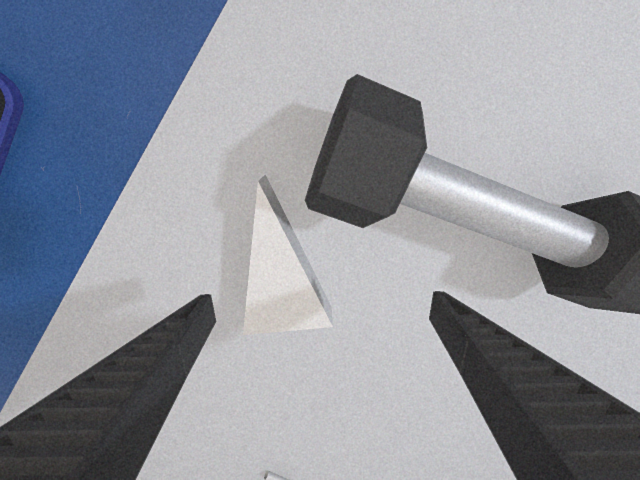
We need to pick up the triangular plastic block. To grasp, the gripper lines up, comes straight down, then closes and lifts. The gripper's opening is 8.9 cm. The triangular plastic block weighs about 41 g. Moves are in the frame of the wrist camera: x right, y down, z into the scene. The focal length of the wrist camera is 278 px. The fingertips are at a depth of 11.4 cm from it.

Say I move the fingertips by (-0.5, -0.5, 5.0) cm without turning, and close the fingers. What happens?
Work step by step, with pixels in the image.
Open fingertips: (238, 279) and (389, 277)
Their height above the table: 0.8 cm
Way in: clear.
The fingers overlap it by 1.2 cm from their tips.
Width at the pads: 4.2 cm
Once gripped, the pads press on it about 15° from head-on.
Weight: about 41 g
Center of mass: (281, 279), 0.1 cm horizontally from the middle of where it's gripped
The pads can hold that.
Answer: It's held firmly, and lifts cleanly.
